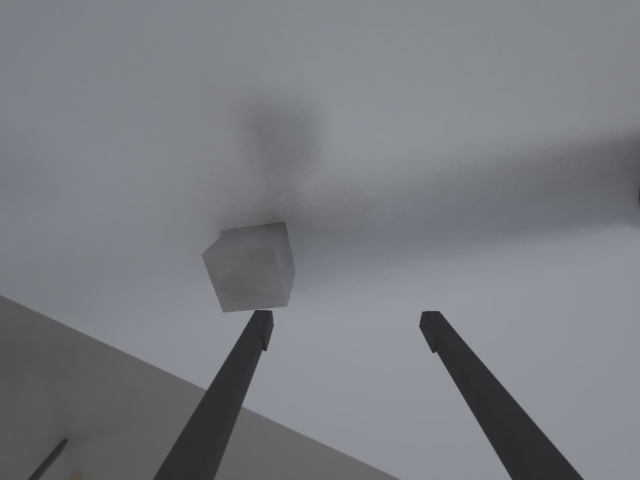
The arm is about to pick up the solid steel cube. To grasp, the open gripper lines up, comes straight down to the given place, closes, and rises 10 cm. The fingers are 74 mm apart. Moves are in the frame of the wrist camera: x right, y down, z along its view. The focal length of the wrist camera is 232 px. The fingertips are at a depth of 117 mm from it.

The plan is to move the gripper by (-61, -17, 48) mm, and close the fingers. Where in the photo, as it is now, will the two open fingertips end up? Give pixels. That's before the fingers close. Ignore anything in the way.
(201, 271) and (304, 271)

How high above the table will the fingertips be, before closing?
42 mm

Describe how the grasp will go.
It's held firmly, and lifts cleanly.
